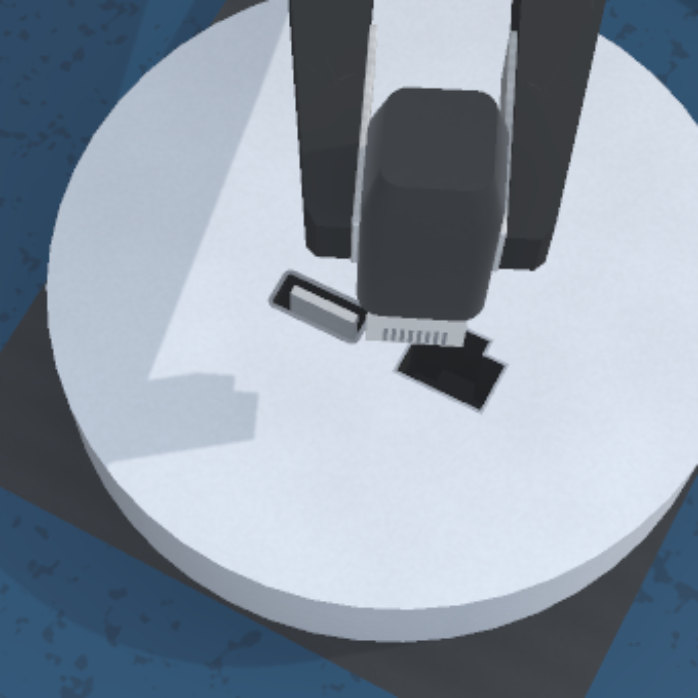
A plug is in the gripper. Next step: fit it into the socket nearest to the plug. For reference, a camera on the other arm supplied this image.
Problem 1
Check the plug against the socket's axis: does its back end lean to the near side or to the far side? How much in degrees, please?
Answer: 0°

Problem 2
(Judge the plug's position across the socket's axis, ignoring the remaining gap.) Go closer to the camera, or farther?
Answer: Farther.

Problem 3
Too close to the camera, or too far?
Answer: Too close.

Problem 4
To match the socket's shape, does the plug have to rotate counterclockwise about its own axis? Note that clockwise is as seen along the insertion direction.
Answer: No

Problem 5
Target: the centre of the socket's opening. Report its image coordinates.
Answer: (450, 368)

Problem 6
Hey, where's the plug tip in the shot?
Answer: (415, 319)

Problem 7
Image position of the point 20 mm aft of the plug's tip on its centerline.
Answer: (425, 241)

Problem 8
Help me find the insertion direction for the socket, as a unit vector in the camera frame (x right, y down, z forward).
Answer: [0.09, 0.33, 0.94]

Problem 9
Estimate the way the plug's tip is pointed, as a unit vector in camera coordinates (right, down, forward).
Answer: [0.09, 0.33, 0.94]

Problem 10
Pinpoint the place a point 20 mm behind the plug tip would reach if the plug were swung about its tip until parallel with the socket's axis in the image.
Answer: (425, 241)

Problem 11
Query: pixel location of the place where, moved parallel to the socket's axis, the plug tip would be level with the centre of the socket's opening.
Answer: (407, 382)

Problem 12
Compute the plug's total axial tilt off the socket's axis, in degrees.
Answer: 0
